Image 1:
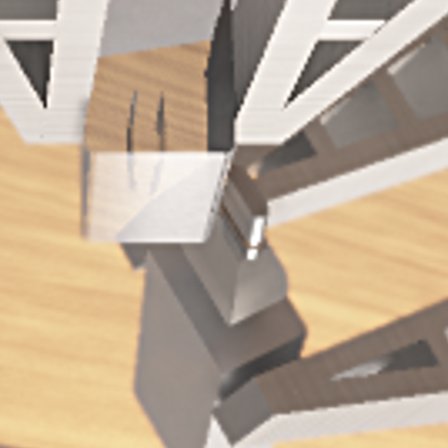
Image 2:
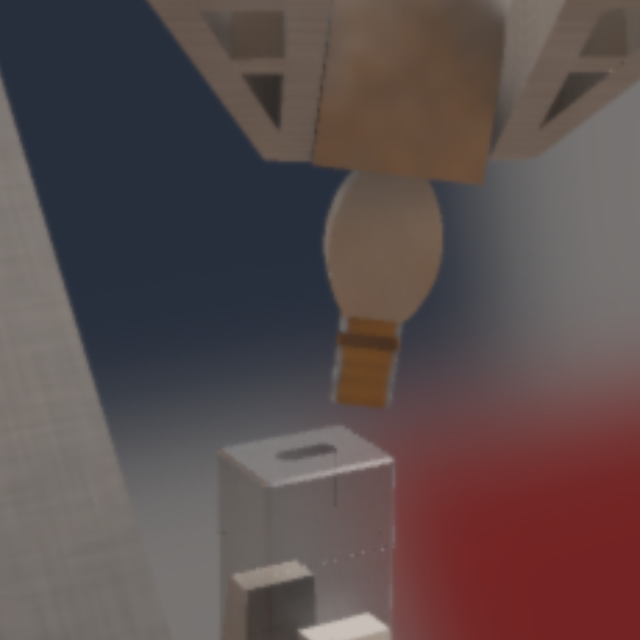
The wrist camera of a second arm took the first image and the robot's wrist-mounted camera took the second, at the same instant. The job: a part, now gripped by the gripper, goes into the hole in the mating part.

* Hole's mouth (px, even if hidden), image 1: [143, 158]
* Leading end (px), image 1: [248, 190]
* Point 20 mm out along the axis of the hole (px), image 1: [132, 225]
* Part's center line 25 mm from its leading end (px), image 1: [225, 297]
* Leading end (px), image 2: [359, 403]
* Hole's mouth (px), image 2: [306, 452]
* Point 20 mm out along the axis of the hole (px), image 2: [307, 261]
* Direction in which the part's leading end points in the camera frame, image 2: [-0.12, 0.96, 0.26]
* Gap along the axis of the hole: 0.0084 m
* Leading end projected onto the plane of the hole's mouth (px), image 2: [358, 485]
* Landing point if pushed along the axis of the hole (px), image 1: [258, 160]
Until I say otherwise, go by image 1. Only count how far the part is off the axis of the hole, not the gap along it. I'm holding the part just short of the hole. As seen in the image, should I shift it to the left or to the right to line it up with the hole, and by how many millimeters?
To the left, 9.5 mm
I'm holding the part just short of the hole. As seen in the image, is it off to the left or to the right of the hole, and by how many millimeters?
To the right, 9.5 mm
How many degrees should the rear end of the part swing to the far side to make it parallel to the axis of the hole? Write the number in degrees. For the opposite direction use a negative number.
8
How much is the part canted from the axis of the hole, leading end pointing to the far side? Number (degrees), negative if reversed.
8
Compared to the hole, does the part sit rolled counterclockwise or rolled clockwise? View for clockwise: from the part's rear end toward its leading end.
Clockwise
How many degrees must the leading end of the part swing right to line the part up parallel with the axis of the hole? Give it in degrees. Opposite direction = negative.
2
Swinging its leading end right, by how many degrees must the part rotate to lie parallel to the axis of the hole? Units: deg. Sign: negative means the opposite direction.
2
